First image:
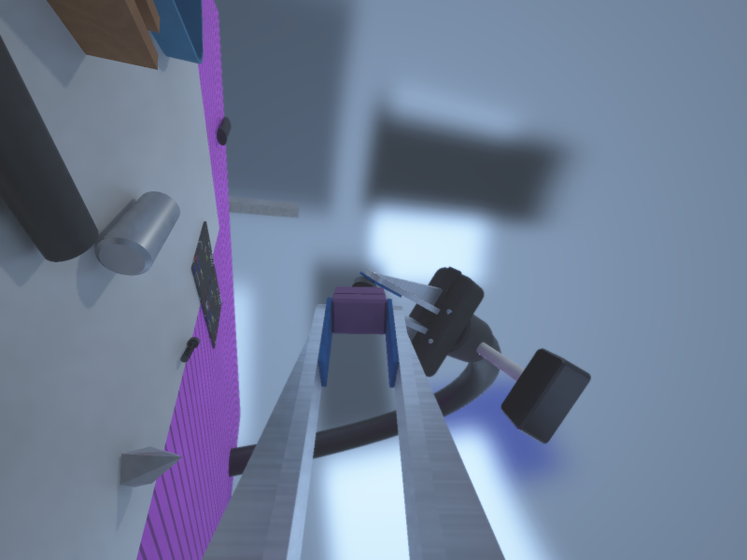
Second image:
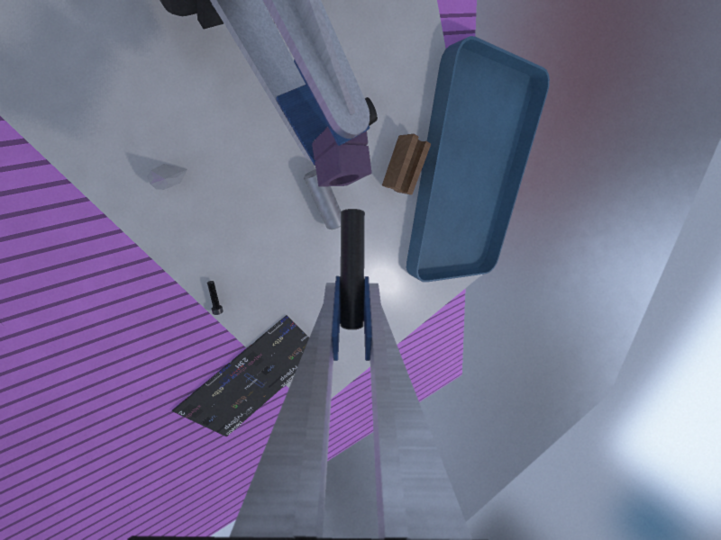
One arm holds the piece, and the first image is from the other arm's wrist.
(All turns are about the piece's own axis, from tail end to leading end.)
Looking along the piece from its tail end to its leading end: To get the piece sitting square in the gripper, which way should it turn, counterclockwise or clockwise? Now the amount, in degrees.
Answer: 0°

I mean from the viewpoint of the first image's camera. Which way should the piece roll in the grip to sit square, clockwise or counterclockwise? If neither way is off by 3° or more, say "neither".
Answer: neither

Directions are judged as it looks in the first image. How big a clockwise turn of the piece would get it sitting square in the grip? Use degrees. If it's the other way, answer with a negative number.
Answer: 0
